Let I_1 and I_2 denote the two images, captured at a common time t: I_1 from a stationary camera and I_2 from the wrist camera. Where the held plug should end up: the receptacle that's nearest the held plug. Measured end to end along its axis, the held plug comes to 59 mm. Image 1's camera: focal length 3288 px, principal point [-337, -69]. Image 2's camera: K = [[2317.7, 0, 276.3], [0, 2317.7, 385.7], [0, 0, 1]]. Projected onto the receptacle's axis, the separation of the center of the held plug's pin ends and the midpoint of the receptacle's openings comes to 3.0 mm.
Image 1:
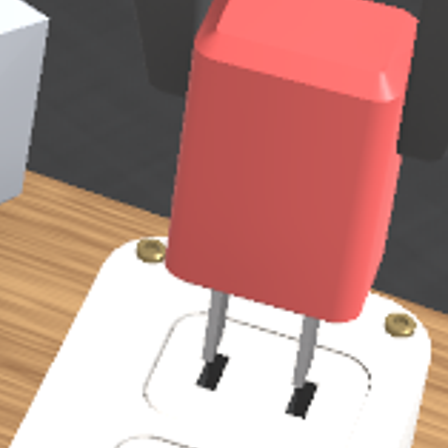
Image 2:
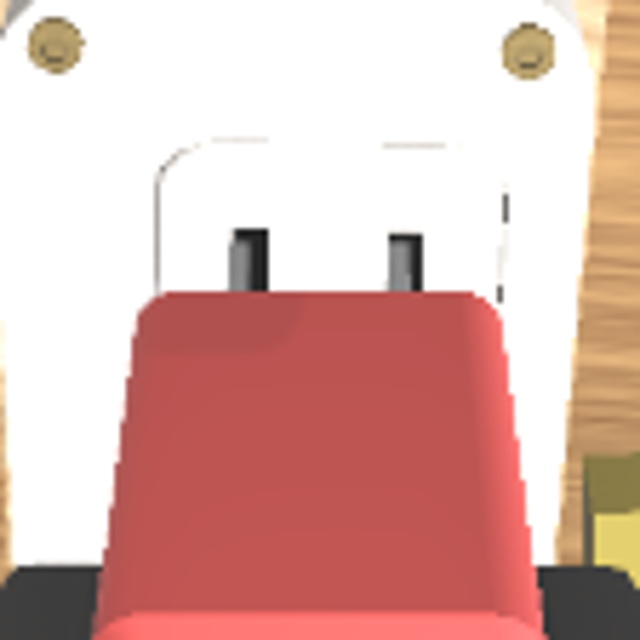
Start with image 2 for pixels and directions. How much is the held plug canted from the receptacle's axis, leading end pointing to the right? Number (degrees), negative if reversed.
0.4
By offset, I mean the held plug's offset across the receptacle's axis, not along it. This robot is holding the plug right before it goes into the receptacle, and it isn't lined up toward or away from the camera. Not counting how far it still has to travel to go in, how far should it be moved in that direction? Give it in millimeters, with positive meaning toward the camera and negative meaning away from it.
-1 mm
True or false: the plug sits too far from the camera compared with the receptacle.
False
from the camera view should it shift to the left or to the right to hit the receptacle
to the right
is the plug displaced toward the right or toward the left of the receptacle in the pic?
toward the left
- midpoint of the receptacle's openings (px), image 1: [257, 384]
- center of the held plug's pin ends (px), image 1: [257, 361]
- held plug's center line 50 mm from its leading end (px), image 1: [303, 79]
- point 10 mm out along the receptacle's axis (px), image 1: [266, 331]
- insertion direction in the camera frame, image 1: [-0.02, 0.81, 0.59]
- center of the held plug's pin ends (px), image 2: [318, 274]
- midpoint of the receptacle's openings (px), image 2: [327, 270]
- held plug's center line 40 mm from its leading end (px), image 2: [318, 572]
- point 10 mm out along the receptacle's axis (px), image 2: [328, 332]
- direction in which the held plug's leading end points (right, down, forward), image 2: [0.02, -0.53, 0.85]
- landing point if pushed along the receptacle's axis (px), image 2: [318, 256]
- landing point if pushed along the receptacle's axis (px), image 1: [254, 377]
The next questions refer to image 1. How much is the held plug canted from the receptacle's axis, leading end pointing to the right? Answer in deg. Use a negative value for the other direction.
0.4
